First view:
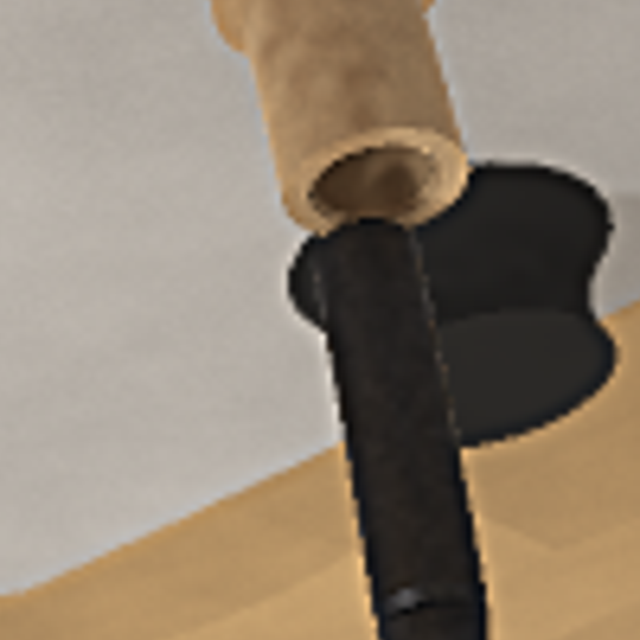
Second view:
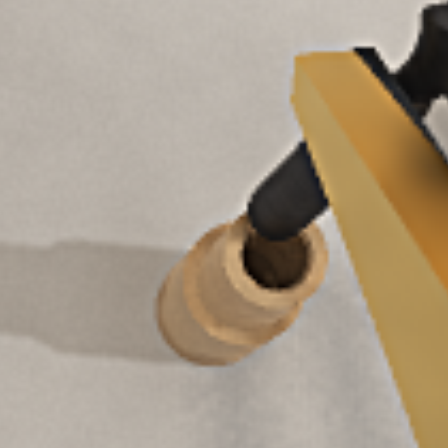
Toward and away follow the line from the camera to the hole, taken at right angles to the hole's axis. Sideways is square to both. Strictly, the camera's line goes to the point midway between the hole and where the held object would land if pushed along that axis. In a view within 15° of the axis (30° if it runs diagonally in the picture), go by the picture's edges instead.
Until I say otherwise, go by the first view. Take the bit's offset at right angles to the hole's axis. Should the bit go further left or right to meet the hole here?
right

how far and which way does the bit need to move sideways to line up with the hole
2 mm right

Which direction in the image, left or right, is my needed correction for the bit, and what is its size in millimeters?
Right, 2 mm

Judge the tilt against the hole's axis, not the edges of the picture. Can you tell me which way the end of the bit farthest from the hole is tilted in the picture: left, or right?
Left

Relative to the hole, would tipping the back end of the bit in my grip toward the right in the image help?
Yes

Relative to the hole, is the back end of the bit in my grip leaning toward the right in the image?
No

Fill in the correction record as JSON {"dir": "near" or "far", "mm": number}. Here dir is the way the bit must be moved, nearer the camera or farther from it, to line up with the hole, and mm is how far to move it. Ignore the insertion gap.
{"dir": "near", "mm": 5}

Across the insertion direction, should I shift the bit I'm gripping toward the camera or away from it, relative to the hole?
I should shift it toward the camera.

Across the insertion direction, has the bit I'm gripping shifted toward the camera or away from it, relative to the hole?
It has shifted away from the camera.
